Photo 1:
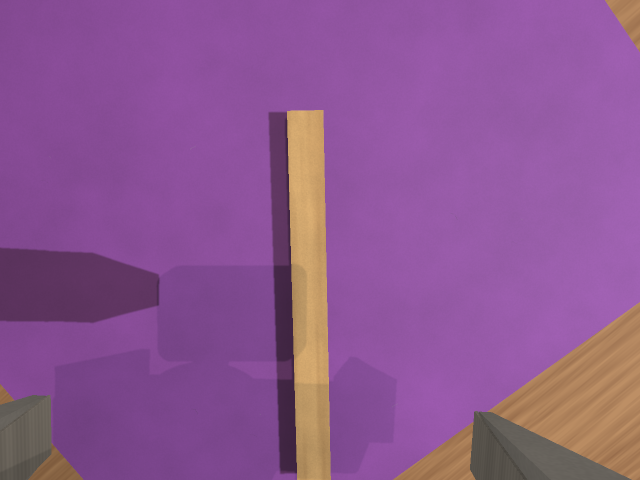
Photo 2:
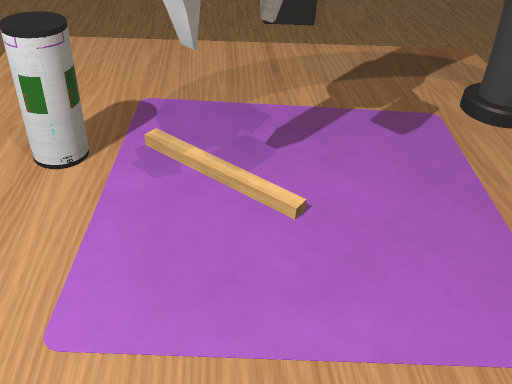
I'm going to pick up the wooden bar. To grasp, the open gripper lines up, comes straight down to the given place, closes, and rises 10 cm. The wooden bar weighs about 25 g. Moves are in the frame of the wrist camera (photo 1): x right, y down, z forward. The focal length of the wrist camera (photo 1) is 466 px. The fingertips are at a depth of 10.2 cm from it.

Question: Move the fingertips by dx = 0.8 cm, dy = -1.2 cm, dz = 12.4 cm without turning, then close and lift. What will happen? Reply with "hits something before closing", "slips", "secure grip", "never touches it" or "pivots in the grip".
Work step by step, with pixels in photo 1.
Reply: Open fingertips: [215, 299] and [404, 306]
Their height above the table: 1.6 cm
Way in: clear.
Between the pads: nothing. They close 0.3 cm short of it.
Answer: never touches it

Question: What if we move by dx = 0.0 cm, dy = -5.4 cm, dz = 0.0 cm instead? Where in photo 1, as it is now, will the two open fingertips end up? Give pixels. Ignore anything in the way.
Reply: [51, 175] and [471, 192]

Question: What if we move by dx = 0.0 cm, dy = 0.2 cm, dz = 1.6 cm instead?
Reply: [88, 405] and [450, 419]

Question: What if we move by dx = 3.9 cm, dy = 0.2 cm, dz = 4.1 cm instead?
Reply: [257, 378] and [556, 389]

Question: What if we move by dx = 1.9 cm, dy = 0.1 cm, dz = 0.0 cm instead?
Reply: [138, 428] and [558, 443]

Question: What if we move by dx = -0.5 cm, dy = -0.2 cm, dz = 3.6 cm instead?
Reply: [106, 369] and [416, 381]
